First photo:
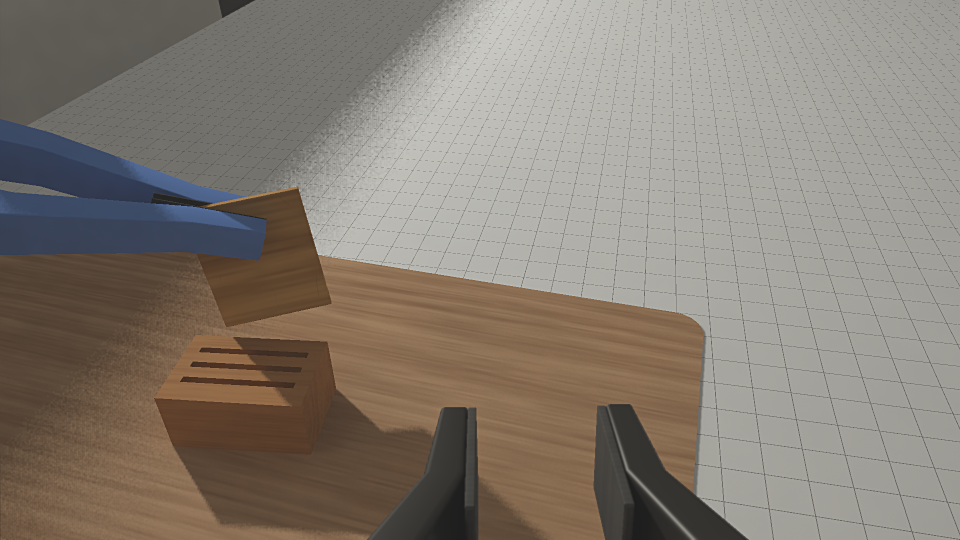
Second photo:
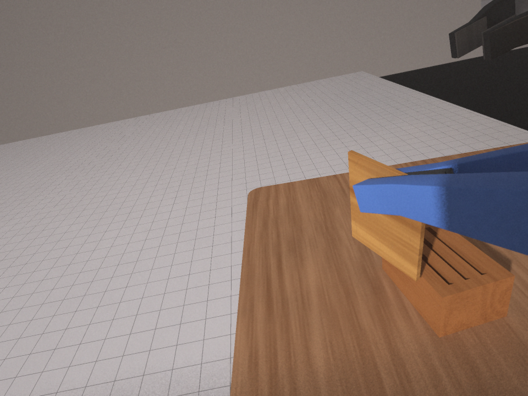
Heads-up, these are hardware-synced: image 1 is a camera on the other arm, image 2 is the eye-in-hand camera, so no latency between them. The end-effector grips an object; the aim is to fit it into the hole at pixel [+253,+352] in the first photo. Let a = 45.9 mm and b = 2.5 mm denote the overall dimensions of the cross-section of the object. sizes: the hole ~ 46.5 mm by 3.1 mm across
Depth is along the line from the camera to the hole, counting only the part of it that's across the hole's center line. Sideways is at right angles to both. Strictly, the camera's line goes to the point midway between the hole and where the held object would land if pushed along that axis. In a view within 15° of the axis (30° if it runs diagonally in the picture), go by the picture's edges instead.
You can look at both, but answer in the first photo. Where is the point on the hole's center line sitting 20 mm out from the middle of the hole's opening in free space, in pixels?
(243,314)
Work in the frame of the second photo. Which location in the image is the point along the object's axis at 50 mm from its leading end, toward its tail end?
(384,178)
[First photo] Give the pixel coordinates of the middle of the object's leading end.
(279,314)
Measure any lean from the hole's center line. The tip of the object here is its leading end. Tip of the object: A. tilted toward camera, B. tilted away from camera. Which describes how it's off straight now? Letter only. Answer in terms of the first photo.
A
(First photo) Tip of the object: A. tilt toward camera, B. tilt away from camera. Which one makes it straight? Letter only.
B
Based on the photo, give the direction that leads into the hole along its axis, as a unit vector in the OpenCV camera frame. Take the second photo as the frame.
[0.18, 0.87, 0.46]
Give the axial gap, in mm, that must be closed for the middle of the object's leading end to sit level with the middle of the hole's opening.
4.1 mm
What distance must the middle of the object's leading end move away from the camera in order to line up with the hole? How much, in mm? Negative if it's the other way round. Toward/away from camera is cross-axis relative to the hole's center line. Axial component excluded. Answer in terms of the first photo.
-16.2
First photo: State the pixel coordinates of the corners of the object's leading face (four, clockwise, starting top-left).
(226,324), (331,301), (331,304), (226,327)
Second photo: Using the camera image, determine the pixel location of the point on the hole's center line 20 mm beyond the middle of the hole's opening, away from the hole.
(424,226)
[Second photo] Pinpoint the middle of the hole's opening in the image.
(423,256)
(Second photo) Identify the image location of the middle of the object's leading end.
(382,255)
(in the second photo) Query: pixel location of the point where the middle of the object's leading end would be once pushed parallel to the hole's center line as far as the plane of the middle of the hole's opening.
(383,261)
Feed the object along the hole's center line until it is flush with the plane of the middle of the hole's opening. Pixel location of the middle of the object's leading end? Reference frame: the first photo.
(281,321)
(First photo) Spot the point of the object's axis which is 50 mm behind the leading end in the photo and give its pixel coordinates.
(244,214)
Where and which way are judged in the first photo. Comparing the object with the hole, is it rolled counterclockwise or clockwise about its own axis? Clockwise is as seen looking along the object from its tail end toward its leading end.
counterclockwise
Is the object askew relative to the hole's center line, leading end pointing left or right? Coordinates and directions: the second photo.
left
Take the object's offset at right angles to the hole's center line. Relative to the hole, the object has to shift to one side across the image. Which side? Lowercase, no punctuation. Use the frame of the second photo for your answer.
right
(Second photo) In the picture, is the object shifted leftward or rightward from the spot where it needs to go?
It's shifted leftward.
